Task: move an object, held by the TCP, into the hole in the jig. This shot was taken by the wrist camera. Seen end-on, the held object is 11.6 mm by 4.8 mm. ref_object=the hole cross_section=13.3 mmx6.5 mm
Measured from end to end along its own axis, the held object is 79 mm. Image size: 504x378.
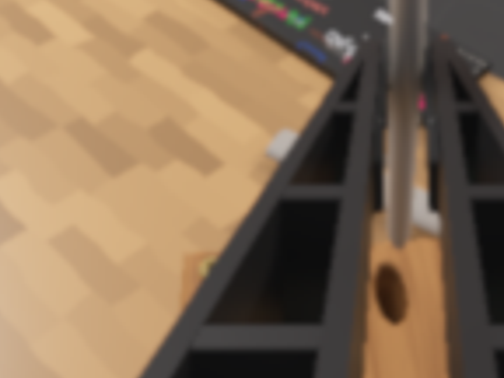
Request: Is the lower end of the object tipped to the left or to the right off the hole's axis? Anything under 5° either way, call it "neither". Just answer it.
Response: neither
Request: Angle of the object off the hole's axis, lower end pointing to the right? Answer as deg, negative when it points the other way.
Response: 3
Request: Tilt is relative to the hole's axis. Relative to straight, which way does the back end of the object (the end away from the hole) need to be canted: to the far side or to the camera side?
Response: Far side
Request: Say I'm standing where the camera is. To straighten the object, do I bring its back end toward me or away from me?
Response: Away
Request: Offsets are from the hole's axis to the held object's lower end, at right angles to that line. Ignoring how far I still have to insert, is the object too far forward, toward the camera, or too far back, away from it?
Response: It's too far back.
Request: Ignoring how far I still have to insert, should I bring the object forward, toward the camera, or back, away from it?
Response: I should bring it forward.
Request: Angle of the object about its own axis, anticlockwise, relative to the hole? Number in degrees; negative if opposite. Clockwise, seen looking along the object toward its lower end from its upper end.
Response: -9
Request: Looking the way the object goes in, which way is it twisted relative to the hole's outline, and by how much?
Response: Clockwise, 9°
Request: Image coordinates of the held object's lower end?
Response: (399, 218)
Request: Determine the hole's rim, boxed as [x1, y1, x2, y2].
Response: [374, 262, 409, 323]
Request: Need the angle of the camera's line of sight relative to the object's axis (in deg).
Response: 24
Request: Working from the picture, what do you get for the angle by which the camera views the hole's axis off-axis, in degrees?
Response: 39
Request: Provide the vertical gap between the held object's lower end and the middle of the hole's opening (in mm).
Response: 16.5
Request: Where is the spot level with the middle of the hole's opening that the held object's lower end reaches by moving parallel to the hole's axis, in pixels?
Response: (389, 279)
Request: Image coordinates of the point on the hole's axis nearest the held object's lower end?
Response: (401, 229)
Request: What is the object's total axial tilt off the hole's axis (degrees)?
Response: 19
